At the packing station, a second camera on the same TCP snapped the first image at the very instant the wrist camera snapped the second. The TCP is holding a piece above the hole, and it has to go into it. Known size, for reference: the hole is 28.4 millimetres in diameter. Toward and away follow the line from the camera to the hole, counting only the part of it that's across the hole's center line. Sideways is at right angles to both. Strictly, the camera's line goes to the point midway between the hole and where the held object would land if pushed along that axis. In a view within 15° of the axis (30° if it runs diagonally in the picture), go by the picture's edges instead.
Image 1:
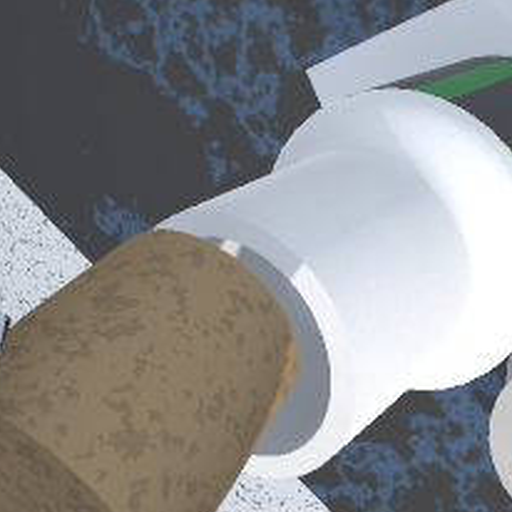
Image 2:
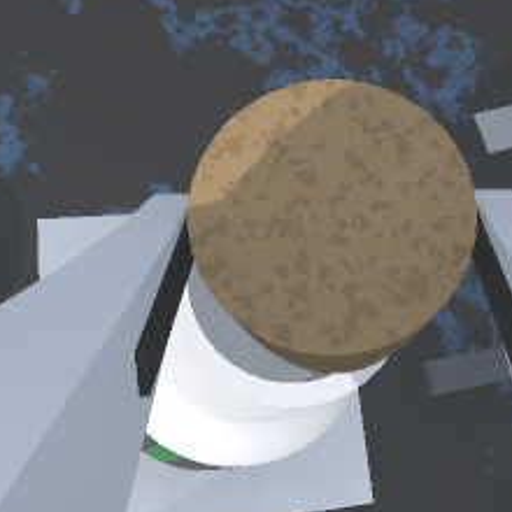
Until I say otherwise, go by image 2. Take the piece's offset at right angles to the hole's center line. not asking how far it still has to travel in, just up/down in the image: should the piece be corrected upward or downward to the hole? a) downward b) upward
b
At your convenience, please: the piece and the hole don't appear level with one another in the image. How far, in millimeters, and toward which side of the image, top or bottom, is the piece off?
Toward the bottom, 1 mm
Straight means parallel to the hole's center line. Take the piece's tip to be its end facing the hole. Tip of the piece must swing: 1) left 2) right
1
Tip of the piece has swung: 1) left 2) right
2
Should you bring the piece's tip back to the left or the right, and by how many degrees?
The left, 16°
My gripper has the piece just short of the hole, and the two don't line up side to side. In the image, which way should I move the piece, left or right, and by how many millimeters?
Left, 5 mm
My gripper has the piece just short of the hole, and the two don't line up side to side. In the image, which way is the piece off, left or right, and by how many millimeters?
Right, 5 mm
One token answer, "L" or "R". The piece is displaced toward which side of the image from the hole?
R
